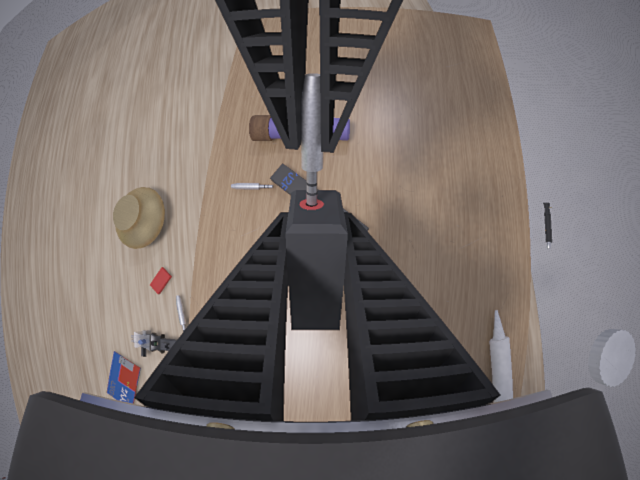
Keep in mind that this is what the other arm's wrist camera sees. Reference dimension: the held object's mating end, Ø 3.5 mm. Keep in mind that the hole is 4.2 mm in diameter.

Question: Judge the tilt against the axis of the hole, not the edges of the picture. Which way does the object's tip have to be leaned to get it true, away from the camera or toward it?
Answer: Toward
